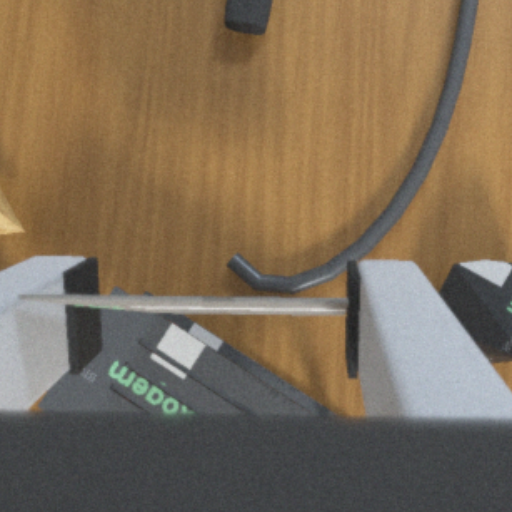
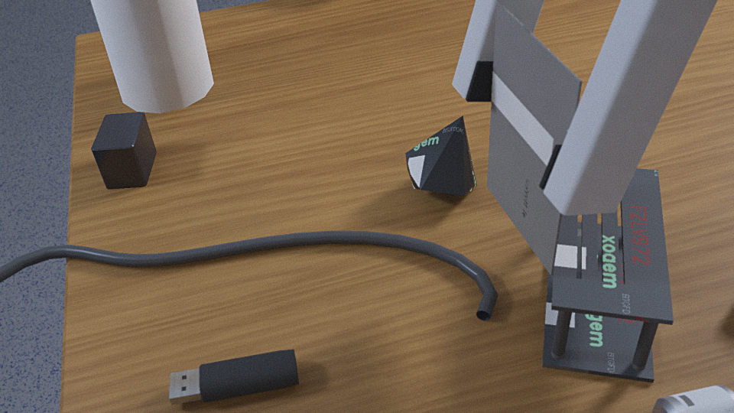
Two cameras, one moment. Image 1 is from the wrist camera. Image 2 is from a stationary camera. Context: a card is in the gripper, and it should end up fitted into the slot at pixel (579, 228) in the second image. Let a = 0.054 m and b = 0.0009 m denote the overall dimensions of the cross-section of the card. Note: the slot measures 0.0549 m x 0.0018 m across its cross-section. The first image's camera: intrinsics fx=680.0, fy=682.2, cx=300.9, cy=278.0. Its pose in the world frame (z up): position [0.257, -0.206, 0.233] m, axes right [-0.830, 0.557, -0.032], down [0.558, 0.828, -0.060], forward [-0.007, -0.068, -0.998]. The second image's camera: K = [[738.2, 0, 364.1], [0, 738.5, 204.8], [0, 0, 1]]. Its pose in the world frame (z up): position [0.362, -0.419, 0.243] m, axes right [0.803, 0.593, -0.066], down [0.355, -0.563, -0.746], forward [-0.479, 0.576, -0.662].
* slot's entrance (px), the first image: (218, 392)
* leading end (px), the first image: (250, 312)
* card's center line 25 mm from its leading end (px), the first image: (237, 310)
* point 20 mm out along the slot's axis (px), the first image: (206, 400)
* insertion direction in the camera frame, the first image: [0.03, 0.06, 1.00]
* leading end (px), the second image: (517, 228)
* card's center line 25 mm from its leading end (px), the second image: (522, 181)
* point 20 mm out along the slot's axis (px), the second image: (586, 189)
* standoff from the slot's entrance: 1 mm
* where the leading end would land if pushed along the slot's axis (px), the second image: (517, 229)
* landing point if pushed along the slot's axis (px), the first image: (250, 312)

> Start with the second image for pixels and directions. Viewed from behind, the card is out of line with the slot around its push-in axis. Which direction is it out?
Counterclockwise

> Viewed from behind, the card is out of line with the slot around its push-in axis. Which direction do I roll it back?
Clockwise

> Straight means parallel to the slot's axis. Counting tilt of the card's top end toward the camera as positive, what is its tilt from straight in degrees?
2°

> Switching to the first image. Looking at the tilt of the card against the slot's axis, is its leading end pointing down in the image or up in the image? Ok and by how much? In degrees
1° down

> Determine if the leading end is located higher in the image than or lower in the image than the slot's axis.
higher

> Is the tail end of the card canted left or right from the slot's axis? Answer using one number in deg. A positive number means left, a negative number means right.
1

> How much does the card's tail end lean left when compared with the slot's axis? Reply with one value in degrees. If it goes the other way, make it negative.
1
